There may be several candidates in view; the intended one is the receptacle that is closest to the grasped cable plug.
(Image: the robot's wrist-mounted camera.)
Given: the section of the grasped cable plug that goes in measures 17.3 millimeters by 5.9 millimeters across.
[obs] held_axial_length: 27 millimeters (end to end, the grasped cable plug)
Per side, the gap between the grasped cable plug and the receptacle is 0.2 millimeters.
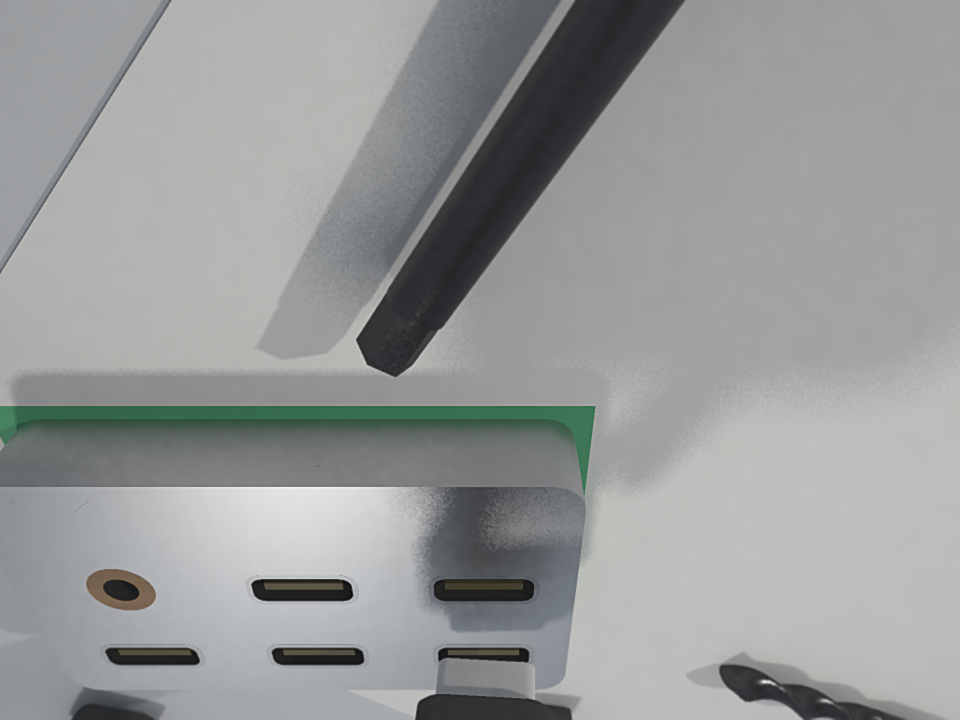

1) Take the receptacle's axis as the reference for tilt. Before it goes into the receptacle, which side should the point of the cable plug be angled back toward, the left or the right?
It should be angled back toward the left.
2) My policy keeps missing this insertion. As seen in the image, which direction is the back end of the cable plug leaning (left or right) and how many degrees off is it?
Left, 3 degrees
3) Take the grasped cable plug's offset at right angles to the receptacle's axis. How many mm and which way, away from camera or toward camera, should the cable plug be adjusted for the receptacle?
6.8 mm away from the camera.
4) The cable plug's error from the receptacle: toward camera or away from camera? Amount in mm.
Toward camera, 6.8 mm.
